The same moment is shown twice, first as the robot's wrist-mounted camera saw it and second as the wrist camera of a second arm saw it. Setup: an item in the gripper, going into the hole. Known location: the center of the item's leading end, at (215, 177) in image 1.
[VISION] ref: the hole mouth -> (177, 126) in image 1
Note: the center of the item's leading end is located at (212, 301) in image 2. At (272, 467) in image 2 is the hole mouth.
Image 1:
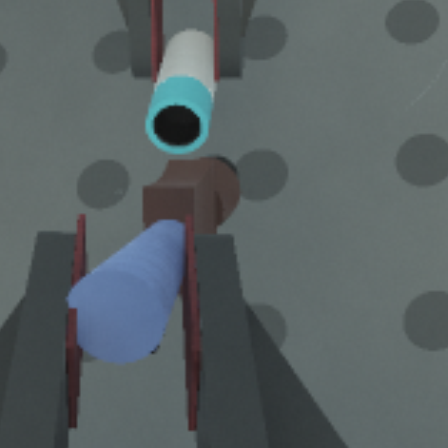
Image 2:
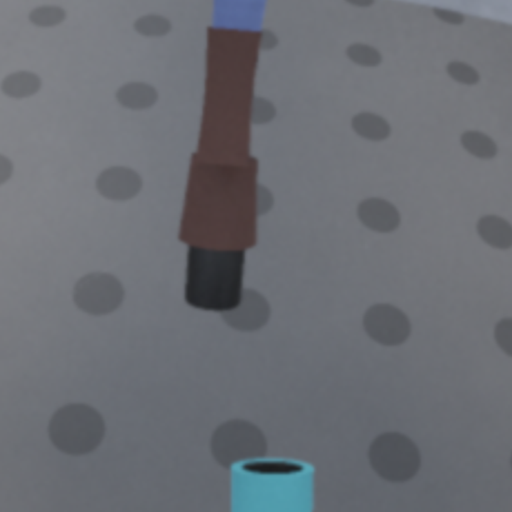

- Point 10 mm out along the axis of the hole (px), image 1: (171, 154)
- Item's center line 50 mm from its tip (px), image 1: (140, 282)
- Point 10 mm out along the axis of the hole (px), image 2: (273, 395)
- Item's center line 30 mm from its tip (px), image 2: (232, 68)
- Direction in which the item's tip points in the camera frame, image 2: [-0.10, 0.94, 0.31]
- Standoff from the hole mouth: 22.4 mm
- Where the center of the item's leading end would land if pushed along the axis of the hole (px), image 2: (210, 470)
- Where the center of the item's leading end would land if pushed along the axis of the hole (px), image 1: (223, 111)
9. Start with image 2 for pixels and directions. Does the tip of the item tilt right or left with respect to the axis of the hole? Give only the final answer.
Left
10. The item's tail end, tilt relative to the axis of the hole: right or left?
Right
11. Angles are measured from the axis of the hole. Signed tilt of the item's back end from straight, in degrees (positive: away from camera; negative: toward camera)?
-18°
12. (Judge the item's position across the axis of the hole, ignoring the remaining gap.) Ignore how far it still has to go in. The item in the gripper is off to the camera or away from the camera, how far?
To the camera, 2.6 mm.
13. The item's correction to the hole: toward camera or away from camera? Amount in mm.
Away from camera, 2.6 mm.
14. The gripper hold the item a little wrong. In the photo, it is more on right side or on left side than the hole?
Left side
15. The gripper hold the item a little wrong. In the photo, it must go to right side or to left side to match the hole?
Right side
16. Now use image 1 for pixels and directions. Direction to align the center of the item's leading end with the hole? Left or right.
Left
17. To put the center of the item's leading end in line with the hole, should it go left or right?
Left
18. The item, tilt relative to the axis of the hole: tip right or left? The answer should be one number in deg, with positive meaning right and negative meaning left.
8
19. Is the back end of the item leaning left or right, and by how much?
Left, 8°
